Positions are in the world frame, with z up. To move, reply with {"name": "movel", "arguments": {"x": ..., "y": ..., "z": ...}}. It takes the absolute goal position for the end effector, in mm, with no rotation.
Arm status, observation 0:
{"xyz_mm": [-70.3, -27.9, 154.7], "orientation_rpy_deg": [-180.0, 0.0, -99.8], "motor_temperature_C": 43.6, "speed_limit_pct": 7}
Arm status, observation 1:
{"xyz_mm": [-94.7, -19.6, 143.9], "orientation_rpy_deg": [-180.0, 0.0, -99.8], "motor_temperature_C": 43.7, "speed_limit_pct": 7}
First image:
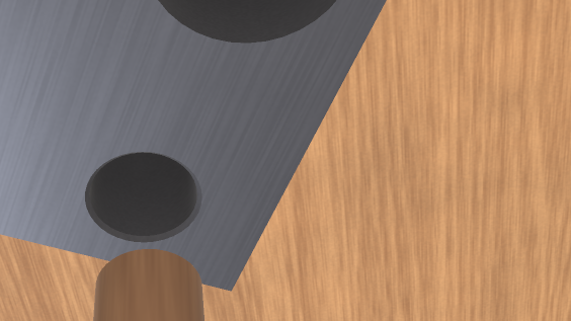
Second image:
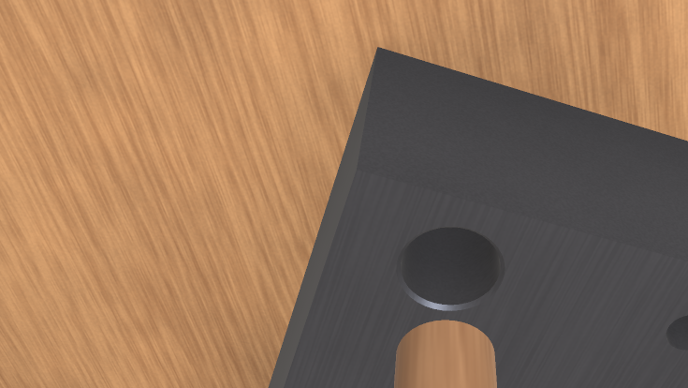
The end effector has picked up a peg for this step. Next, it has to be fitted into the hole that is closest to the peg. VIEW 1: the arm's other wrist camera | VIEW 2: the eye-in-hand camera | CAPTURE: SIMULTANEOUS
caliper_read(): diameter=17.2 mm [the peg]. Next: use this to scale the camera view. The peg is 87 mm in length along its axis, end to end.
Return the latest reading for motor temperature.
43.7 C
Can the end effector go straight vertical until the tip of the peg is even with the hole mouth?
{"name": "movel", "arguments": {"x": -94.7, "y": -19.6, "z": 123.0}}
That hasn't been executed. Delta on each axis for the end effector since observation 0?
[-24.4, 8.3, -10.8]
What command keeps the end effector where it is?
{"name": "movel", "arguments": {"x": -94.7, "y": -19.6, "z": 143.9}}
